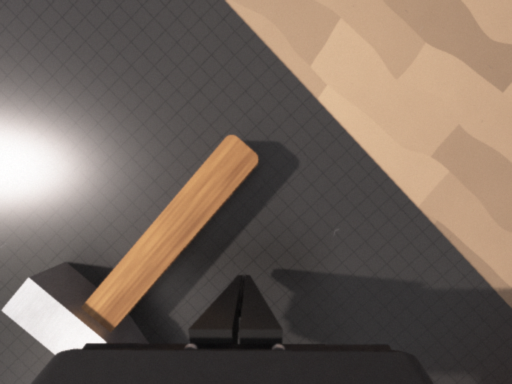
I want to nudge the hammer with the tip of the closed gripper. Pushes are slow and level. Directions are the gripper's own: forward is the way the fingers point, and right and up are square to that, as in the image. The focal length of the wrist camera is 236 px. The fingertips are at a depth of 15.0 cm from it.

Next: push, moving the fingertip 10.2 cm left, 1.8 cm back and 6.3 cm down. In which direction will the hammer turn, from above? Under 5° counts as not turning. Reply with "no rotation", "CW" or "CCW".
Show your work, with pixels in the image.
The push goes from (244, 278) to (90, 375).
In the image, it goes mostly left.
The center of mass is at (93, 317).
The push's line passes below the center of mass.
Pushing left, below the center of mass, turns it clockwise.
Answer: CW
